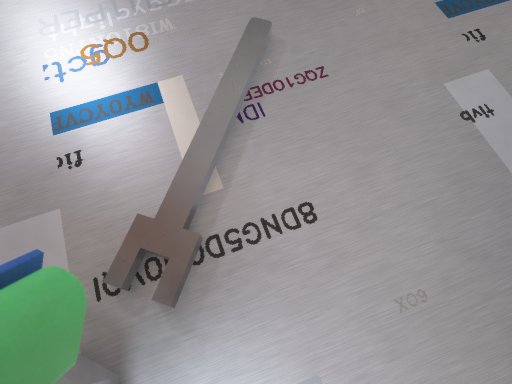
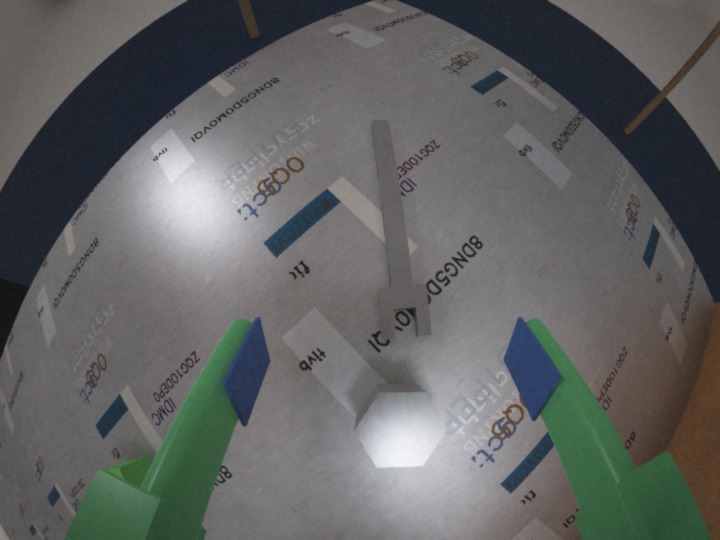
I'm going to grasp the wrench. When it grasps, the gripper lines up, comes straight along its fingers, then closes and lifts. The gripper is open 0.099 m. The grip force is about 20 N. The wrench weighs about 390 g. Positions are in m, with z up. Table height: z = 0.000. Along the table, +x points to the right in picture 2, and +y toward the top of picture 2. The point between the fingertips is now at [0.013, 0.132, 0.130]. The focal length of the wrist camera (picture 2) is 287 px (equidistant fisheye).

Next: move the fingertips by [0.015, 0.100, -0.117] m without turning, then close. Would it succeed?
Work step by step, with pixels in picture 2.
Open fingertips: [337, 222] and [450, 224]
Their height above the table: 0.013 m
Way in: clear.
The fingers overlap it by 0.007 m from their tips.
Width at the pads: 0.018 m
Once gripped, the pads press on it about 5° from head-on.
Weight: about 390 g
Center of mass: [393, 223]
The pads can hold that.
Answer: Yes

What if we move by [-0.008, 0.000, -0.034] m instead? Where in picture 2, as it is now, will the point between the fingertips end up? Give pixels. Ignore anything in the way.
[370, 343]

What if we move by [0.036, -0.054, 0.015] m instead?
[490, 480]

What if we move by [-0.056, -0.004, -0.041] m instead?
[280, 348]

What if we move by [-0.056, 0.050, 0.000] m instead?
[260, 223]
